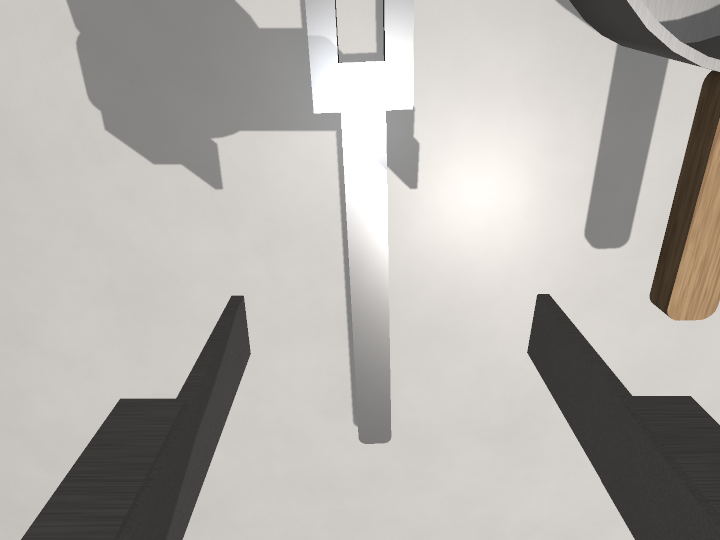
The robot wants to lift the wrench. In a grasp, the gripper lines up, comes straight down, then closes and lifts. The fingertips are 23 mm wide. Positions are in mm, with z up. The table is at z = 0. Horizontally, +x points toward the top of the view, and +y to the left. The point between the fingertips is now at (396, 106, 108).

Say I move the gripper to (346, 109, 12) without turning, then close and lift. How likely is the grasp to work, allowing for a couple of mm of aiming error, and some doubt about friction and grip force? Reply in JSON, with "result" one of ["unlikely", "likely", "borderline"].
{"result": "borderline"}

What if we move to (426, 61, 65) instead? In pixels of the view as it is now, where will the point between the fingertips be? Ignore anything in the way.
(499, 200)

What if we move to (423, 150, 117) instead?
(239, 259)
